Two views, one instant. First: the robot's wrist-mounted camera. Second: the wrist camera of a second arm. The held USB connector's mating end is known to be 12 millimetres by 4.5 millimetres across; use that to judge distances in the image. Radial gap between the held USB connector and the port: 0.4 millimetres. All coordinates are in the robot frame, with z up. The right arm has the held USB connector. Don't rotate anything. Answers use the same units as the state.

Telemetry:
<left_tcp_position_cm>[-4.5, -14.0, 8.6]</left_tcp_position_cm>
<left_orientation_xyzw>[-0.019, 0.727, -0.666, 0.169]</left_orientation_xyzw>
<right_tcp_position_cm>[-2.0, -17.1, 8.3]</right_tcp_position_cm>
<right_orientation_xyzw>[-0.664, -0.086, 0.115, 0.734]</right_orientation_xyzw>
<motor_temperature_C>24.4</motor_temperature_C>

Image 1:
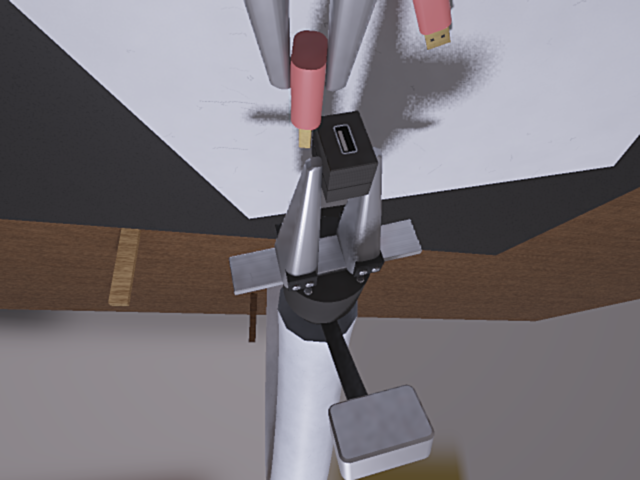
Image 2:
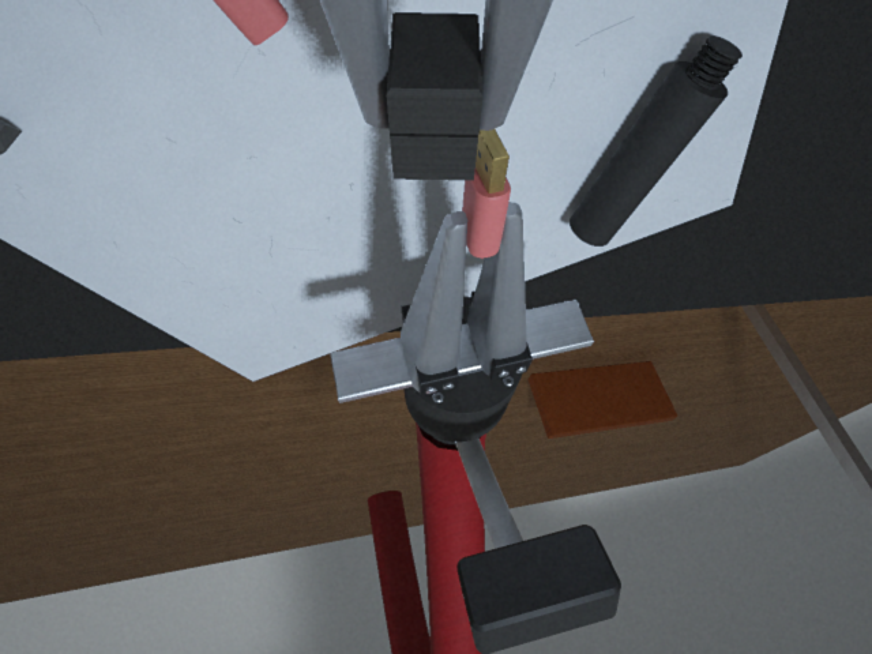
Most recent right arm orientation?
[-0.664, -0.086, 0.115, 0.734]
